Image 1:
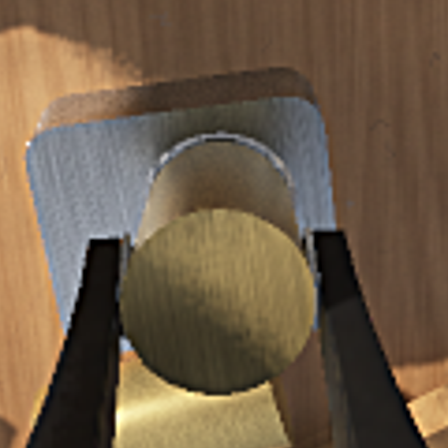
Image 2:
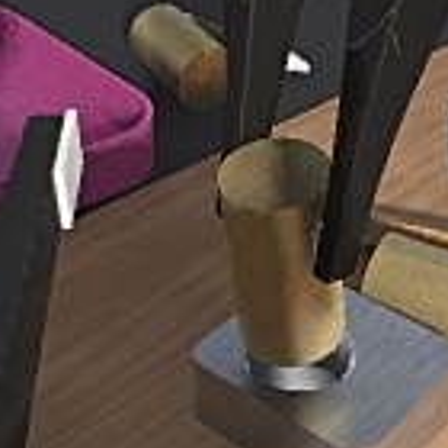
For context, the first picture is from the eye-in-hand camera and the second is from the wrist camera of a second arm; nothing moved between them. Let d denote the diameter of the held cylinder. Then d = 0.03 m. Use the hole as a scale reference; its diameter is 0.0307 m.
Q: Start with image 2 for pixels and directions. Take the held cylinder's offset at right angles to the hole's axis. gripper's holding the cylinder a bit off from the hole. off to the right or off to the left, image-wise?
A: to the left
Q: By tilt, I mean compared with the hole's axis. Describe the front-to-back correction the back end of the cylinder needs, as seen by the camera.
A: Leaning away from the camera
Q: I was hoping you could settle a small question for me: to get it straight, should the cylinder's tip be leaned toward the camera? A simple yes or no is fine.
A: Yes
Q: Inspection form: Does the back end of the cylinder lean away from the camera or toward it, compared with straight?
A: The back end leans 8.2° toward the camera.
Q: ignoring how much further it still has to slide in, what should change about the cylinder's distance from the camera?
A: make it farther
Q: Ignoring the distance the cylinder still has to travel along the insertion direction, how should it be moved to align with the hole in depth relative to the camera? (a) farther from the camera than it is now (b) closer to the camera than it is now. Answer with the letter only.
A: a
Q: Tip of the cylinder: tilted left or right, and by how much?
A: Right by 6.7°
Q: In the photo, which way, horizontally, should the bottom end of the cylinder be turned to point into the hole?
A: Left
